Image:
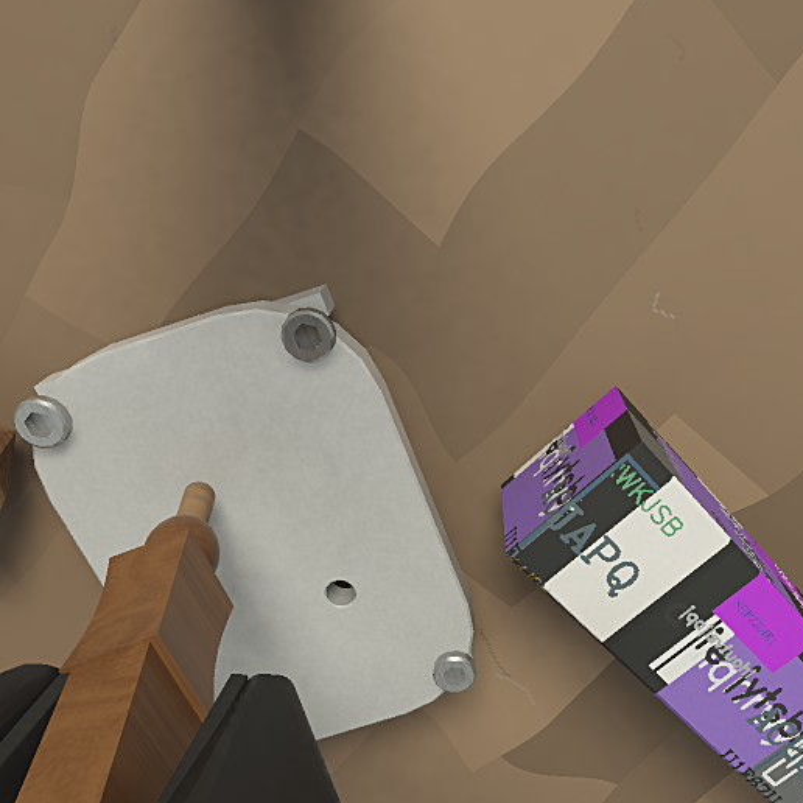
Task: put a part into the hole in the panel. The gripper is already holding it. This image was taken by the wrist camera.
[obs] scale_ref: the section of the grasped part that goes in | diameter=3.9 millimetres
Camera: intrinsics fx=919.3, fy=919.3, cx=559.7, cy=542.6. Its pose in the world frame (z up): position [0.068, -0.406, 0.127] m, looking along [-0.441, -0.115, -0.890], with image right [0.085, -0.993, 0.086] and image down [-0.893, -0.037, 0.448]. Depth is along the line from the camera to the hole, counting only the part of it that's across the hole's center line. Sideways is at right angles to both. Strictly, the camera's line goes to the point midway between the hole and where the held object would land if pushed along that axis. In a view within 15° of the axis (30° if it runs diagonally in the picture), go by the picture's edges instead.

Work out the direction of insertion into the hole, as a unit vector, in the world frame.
[0.00, 0.00, -1.00]
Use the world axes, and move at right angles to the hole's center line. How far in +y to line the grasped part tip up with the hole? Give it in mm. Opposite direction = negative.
-17.9
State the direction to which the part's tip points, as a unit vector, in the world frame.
[-0.01, 0.14, -0.99]
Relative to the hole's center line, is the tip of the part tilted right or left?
Left
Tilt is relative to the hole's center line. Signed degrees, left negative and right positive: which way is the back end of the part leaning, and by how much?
+7°
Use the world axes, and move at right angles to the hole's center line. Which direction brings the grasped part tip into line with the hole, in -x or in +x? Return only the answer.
-x
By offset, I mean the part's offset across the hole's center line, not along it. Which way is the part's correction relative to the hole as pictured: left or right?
Right
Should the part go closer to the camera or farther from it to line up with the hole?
Farther
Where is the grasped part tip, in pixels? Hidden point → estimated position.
[199, 494]
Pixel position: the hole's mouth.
[340, 594]
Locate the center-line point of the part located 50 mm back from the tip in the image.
[130, 724]
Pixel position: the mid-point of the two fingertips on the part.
[162, 692]
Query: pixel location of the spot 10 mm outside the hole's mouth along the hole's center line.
[330, 631]
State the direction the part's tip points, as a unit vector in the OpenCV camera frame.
[-0.22, -0.44, 0.87]
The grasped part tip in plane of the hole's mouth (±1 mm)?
Yes
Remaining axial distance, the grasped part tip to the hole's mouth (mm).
0.4 mm
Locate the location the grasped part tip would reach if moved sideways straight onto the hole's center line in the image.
[340, 595]
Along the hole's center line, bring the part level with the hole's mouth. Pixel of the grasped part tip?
[200, 493]
